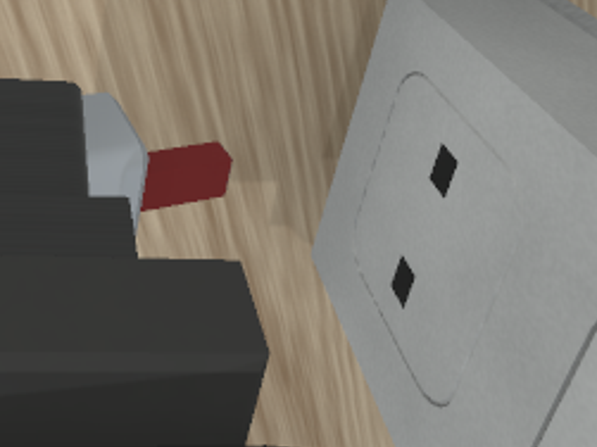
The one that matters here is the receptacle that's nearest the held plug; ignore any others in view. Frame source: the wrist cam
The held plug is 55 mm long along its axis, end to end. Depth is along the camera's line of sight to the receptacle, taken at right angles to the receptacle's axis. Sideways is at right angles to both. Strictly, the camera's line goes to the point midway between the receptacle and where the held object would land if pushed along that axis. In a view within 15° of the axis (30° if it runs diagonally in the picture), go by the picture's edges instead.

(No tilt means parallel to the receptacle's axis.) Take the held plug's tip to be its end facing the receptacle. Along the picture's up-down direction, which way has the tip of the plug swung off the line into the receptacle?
Upward
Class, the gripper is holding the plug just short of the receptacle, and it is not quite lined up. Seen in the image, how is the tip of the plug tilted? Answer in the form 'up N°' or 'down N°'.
up 11.7°
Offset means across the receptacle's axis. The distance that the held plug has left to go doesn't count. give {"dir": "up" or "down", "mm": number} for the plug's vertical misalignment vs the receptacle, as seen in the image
{"dir": "down", "mm": 1}
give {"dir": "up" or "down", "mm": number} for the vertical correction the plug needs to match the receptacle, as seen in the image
{"dir": "up", "mm": 1}
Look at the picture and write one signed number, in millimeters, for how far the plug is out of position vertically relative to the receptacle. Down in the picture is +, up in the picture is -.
+1 mm
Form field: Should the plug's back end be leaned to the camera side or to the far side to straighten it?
The back end should be leaned 10.7° to the far side.
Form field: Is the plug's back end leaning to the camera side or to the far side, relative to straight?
The back end leans 10.7° to the camera side.
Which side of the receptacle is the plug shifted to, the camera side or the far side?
The camera side, 2 mm.
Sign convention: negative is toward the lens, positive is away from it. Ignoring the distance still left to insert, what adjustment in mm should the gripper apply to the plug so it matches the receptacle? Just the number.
2
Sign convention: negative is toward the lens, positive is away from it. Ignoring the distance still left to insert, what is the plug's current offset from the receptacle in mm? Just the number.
-2
